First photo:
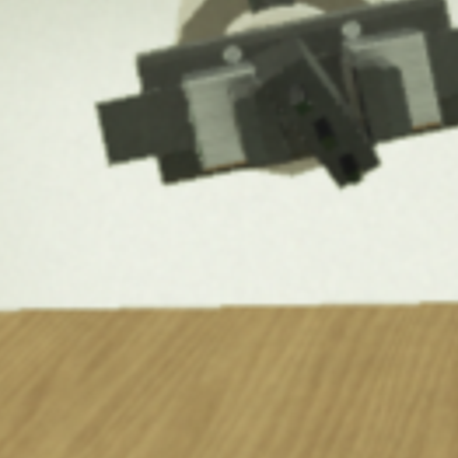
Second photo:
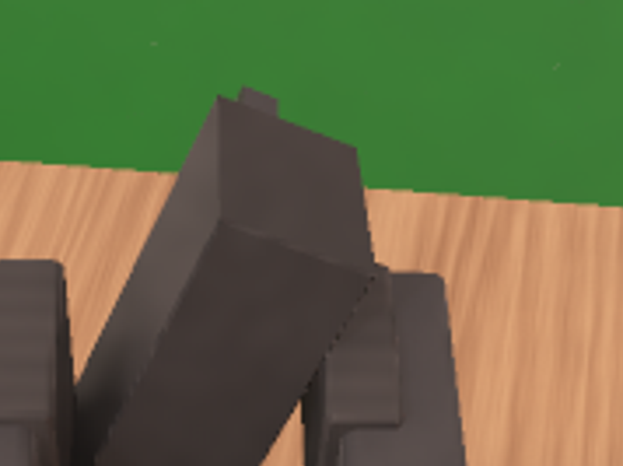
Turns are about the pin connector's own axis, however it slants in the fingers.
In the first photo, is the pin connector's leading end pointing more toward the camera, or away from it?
toward
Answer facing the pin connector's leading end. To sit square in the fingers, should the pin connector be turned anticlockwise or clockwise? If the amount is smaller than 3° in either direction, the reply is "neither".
clockwise
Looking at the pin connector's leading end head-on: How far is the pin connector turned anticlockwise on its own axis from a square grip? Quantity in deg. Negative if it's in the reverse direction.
23
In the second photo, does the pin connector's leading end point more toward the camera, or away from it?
away
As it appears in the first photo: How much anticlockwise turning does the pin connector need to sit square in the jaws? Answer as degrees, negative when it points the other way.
-23
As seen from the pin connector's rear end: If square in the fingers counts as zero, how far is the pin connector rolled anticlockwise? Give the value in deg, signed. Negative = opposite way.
-23
